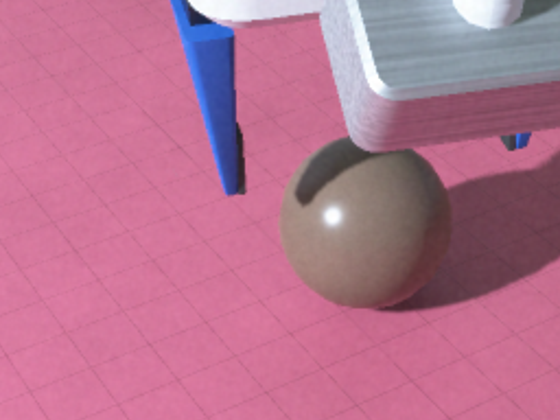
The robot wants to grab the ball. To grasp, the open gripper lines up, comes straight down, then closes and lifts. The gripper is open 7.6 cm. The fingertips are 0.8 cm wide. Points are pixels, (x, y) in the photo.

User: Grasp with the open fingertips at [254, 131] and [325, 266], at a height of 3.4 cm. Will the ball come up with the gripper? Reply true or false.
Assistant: false
